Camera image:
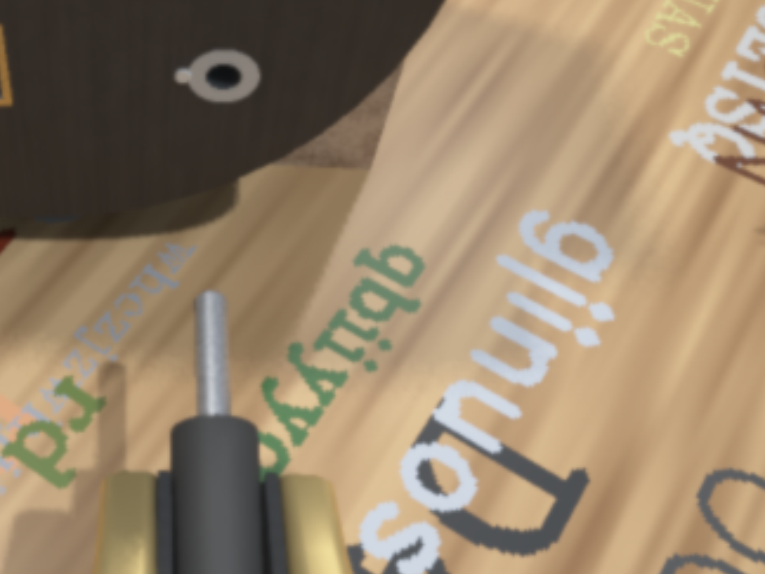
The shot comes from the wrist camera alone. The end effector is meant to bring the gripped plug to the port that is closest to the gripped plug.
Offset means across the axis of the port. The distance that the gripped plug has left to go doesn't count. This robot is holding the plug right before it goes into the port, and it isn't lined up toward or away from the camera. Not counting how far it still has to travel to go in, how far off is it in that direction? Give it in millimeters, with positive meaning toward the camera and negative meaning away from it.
-8.0 mm

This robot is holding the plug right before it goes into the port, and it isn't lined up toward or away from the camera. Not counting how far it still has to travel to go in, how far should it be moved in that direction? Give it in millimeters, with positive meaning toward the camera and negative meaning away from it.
+8.0 mm

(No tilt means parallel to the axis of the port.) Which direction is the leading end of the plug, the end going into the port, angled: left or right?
left

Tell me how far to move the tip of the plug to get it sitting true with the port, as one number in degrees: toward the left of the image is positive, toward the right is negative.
-3°

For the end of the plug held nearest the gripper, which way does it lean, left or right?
right

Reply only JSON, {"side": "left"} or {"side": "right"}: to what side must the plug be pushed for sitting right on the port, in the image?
{"side": "right"}

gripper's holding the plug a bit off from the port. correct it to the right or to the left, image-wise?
to the right

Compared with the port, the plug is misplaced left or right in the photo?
Left
